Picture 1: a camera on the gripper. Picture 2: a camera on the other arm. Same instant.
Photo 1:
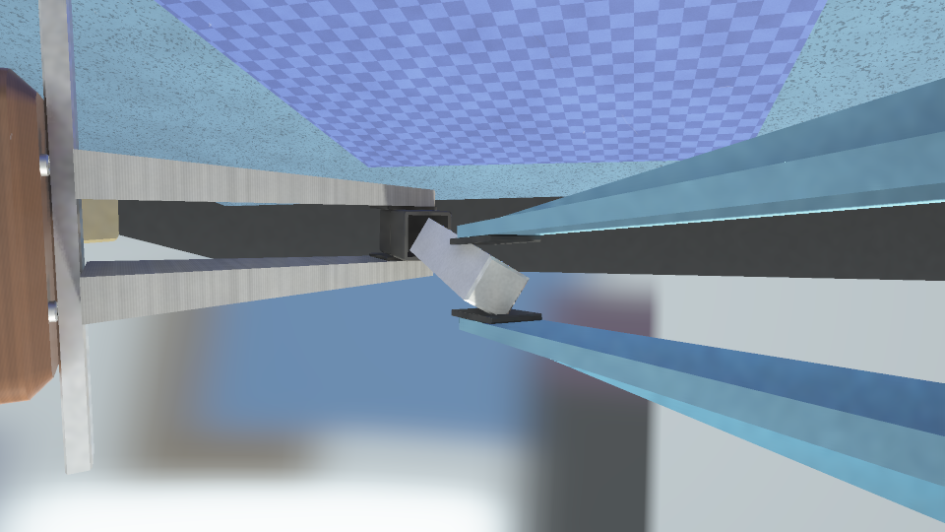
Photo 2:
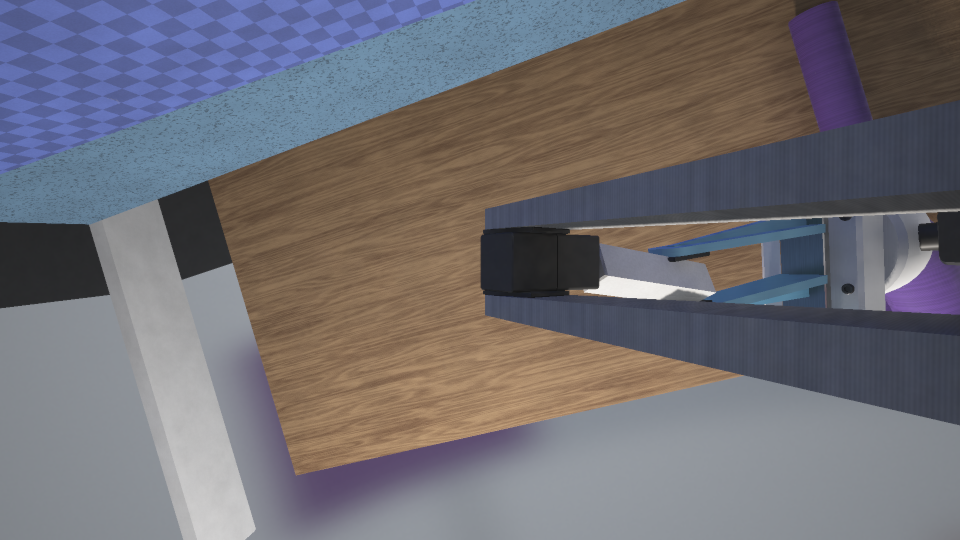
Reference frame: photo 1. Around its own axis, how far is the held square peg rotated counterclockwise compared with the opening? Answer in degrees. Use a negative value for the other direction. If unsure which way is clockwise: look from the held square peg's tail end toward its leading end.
-28

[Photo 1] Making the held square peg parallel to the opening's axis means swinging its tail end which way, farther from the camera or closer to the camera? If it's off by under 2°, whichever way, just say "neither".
neither

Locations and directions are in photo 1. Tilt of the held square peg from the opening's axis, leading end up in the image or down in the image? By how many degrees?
Up, 8°

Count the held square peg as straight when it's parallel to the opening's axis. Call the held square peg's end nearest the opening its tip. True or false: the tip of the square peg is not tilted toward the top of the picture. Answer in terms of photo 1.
False

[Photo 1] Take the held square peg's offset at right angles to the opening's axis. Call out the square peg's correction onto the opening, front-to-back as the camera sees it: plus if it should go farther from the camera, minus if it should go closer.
-1.0 mm

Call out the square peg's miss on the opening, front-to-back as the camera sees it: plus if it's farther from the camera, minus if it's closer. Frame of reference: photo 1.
+1.0 mm

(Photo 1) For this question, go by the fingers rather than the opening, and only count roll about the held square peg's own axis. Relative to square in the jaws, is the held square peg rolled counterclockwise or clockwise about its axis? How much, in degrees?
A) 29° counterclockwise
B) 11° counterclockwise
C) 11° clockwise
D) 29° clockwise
D

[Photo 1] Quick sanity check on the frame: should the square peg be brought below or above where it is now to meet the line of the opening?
Above

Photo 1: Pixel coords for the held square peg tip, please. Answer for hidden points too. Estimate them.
(434, 242)

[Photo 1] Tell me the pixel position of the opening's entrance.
(428, 236)

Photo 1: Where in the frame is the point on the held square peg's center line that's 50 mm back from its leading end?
(492, 285)

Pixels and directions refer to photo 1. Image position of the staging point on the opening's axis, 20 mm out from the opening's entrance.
(449, 240)

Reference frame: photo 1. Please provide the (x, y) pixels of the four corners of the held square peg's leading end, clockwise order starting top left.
(428, 220), (455, 235), (439, 264), (411, 248)

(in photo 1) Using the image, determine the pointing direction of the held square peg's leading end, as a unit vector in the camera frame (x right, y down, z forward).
[-0.34, -0.24, 0.91]

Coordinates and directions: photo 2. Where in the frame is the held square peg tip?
(589, 267)

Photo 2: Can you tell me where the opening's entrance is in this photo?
(581, 262)

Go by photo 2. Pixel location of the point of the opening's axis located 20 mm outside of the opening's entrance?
(625, 262)

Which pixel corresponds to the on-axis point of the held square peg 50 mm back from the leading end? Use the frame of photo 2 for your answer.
(692, 284)

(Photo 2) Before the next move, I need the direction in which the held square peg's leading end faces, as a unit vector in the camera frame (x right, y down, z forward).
[-0.86, -0.12, -0.49]

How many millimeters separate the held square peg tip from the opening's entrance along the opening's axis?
4.4 mm

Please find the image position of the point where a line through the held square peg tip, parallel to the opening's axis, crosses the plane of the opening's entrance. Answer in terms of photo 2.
(579, 267)

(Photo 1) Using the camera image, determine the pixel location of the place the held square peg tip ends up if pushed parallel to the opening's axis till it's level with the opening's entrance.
(429, 241)
